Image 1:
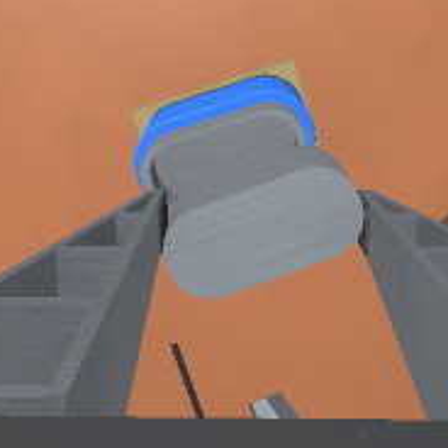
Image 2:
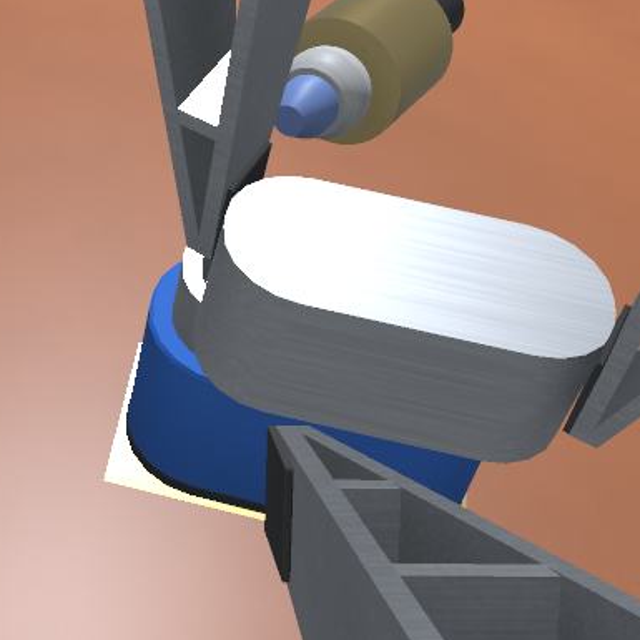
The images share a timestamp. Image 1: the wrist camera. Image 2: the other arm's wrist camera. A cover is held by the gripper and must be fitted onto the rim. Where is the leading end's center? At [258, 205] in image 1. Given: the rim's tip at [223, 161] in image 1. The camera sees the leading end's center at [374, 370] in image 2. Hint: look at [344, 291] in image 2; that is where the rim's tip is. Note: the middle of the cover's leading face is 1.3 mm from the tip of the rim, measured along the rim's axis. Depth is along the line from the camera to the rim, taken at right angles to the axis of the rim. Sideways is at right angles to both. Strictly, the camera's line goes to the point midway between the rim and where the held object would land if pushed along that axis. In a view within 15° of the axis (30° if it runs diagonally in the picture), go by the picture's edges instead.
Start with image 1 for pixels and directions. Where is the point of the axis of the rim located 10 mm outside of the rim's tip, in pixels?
[223, 171]

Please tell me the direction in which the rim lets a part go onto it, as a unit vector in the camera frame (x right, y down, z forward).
[0.01, -0.17, 0.98]

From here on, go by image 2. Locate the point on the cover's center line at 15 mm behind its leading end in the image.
[402, 301]

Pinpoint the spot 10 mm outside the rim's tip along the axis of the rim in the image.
[359, 247]

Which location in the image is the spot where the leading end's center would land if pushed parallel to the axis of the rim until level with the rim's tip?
[371, 376]

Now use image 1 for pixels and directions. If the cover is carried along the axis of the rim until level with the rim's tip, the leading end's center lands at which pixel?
[258, 204]

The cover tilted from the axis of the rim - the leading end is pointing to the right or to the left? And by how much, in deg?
1 deg left

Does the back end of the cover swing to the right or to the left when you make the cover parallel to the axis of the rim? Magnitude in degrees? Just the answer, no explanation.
1 deg left

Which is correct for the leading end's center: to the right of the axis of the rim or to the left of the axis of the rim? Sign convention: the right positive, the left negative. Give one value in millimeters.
10

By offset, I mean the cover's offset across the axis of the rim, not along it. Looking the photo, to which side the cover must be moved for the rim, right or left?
Left

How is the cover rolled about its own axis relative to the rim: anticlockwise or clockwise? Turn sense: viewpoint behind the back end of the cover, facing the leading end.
Anticlockwise

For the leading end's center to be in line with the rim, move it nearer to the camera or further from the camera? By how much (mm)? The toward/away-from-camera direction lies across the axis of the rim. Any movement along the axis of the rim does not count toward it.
14 mm nearer

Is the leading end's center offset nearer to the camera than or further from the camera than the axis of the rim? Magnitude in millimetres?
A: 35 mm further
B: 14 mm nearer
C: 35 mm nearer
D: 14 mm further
D

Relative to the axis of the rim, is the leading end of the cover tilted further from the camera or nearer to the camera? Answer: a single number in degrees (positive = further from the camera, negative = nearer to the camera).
2

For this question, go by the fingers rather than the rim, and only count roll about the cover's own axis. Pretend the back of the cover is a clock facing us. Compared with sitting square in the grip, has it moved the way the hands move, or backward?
It has moved backward, 21°.

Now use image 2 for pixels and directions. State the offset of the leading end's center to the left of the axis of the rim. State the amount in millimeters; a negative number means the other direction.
-8

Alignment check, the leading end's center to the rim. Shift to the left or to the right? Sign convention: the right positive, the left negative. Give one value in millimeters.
-8

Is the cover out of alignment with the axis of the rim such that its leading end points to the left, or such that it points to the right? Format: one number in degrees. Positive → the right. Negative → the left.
-1
